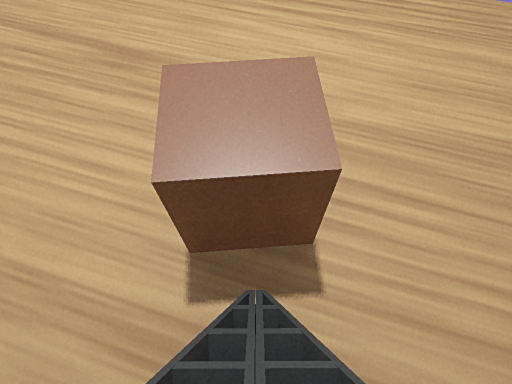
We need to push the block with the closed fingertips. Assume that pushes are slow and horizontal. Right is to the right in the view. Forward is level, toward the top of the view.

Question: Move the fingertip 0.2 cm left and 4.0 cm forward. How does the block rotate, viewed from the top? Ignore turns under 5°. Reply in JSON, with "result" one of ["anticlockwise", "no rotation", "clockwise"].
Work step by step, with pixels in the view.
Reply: The push goes from (256, 306) to (251, 203).
In the view, it goes mostly up.
The center of mass is at (245, 164). Projected to the push's height, it's at (247, 189).
The push's line passes through the center of mass.
Pushing up, through the center of mass, slides it with almost no turn.
Answer: {"result": "no rotation"}
